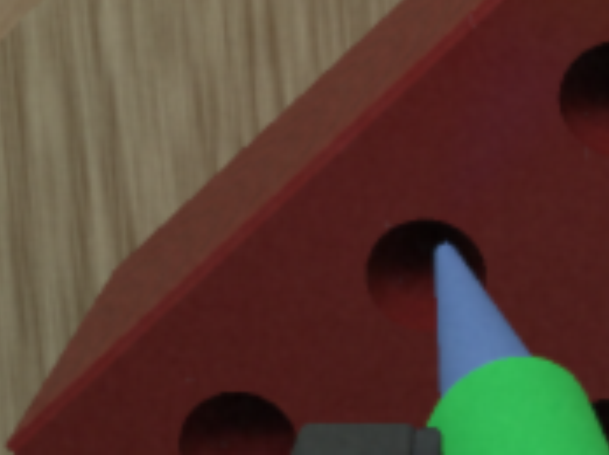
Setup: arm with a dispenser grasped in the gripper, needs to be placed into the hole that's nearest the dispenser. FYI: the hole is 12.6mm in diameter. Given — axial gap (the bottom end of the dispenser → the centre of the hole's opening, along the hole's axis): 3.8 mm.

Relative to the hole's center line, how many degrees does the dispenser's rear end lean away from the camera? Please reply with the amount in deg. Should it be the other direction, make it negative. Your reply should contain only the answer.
-10
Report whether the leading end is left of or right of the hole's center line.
right
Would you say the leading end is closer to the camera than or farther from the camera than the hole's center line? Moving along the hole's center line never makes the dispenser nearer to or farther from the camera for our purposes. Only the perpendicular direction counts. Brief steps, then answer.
Leading end at (445,253), hole at (426,275)
Gap along the axis ≈ 3.8 mm
Pushed straight in, it lands at (450,232)
Its miss has a component of 47.8 px closer to the camera
Scale that way ≈ 8.99 px/mm
Offset = 47.8 / 8.99 = 5.3 mm
=> closer
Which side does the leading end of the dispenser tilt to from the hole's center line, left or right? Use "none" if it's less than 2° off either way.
left
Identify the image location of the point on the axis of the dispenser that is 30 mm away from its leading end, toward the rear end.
(504,431)
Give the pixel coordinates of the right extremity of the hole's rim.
(485,289)
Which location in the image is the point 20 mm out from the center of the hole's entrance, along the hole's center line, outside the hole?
(391,412)
